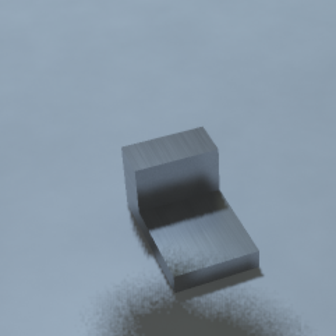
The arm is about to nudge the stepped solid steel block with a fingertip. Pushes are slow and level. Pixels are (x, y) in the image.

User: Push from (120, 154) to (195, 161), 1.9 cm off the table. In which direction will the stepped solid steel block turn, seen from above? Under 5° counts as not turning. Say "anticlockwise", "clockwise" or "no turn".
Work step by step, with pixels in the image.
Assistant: In the image, it goes mostly right.
The center of mass is at (182, 201). Projected to the push's height, it's at (181, 194).
The push's line passes above the center of mass.
Pushing right, above the center of mass, turns it clockwise.
Answer: clockwise
